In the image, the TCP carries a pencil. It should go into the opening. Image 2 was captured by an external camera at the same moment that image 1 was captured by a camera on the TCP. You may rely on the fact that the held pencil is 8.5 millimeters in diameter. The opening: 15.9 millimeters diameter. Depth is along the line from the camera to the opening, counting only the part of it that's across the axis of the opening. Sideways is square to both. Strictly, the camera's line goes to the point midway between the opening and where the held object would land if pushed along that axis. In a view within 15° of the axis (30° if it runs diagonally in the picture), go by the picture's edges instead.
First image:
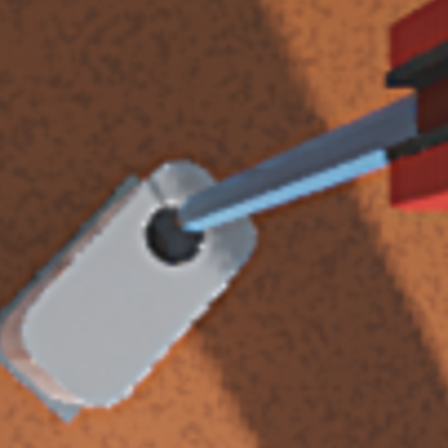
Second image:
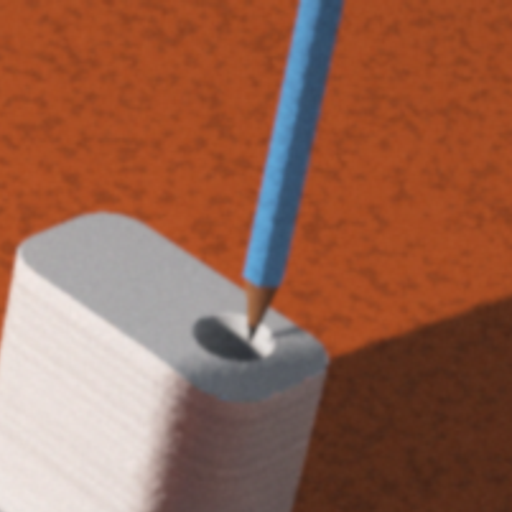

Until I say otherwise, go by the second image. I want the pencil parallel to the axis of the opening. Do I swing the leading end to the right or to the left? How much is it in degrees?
left, 1°
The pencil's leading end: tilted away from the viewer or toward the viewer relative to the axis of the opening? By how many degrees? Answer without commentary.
away, 2°
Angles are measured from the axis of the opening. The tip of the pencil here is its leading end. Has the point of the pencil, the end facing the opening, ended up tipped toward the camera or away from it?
Away from it
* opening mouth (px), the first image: (174, 234)
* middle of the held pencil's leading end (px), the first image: (175, 221)
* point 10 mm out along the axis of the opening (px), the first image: (184, 229)
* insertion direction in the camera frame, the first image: [-0.28, 0.02, 0.96]
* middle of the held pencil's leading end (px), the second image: (250, 339)
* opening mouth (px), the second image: (233, 337)
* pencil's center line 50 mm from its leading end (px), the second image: (296, 123)
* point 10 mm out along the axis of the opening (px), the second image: (243, 294)
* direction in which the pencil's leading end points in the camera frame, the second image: [-0.08, 0.74, 0.67]
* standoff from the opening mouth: 0.02 cm
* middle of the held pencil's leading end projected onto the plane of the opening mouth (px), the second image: (250, 340)
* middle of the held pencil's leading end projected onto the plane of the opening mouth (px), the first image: (175, 221)
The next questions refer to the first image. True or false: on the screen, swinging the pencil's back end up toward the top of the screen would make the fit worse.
False
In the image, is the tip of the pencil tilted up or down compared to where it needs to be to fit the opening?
up
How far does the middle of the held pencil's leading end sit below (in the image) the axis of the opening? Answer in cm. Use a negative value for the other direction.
-0.29
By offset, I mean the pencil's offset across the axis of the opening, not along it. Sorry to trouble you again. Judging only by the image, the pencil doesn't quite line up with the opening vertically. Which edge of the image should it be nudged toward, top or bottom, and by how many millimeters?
Bottom, 2.9 mm
